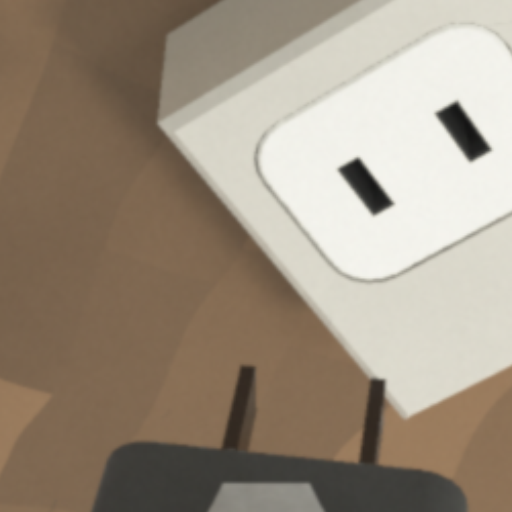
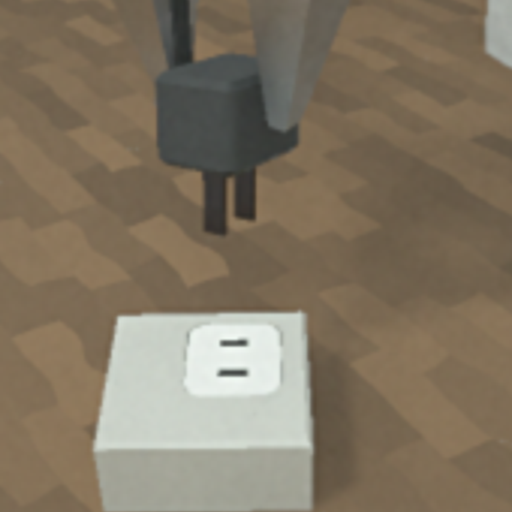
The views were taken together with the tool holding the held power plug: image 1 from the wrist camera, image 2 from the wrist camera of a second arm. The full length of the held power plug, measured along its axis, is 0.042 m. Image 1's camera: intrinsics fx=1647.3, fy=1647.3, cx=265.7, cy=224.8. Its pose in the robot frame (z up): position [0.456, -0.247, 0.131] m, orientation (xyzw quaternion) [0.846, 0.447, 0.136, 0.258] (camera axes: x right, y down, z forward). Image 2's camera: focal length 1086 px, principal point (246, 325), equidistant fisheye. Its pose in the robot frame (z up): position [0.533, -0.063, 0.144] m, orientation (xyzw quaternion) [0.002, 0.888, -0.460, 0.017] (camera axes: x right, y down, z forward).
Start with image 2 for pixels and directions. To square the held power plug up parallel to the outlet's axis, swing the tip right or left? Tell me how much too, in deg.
1.7° right
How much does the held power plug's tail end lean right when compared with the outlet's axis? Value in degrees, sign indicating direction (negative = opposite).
1.7
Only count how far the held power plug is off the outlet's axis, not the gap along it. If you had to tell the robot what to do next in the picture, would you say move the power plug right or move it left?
I'd say move it left.
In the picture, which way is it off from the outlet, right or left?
right
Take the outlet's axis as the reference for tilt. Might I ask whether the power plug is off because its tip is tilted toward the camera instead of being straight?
Yes
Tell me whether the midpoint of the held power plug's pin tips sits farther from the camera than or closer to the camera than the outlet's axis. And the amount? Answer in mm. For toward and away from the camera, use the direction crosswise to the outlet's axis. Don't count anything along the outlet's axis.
14.2 mm farther
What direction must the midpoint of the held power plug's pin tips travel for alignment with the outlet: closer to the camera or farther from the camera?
Closer
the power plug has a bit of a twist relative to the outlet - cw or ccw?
cw
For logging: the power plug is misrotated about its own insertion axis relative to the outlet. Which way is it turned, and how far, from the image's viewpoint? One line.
clockwise 34.3 degrees
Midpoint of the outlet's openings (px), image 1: (414, 159)
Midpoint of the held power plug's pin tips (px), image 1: (313, 392)
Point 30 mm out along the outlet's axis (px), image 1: (437, 323)
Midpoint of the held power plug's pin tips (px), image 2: (230, 226)
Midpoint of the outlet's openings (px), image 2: (233, 357)
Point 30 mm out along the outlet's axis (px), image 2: (228, 258)
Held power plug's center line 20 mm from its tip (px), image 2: (229, 151)
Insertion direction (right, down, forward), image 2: [0.03, 0.82, 0.58]
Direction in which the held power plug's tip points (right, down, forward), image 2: [0.01, 0.90, 0.44]
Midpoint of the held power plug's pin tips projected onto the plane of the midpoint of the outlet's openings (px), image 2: (235, 325)
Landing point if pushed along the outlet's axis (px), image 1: (306, 219)
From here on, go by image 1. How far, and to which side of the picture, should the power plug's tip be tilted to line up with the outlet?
8.9° to the left
